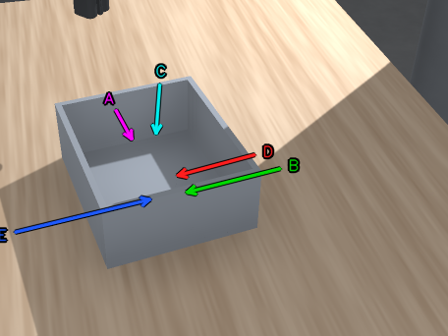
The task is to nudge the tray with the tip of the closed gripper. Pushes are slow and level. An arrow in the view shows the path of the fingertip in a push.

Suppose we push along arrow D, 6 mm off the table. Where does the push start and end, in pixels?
From (254, 154) to (178, 175)

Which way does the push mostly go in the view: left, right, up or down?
left

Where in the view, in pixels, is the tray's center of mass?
(153, 170)

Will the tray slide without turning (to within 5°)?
Yes
